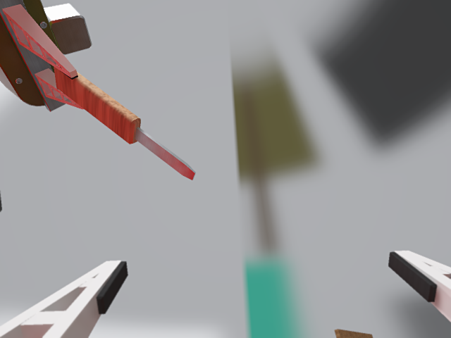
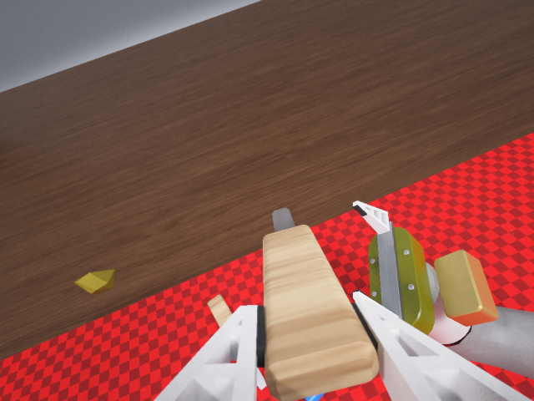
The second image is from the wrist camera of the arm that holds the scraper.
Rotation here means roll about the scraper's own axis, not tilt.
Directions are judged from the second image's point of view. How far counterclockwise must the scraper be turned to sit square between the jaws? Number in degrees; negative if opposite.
-14.0

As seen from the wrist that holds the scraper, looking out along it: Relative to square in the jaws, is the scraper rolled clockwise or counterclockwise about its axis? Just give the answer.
Counterclockwise

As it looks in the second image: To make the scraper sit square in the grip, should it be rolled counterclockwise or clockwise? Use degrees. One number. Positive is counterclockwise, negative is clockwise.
-14.0

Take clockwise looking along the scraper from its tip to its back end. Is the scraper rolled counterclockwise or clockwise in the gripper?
Clockwise
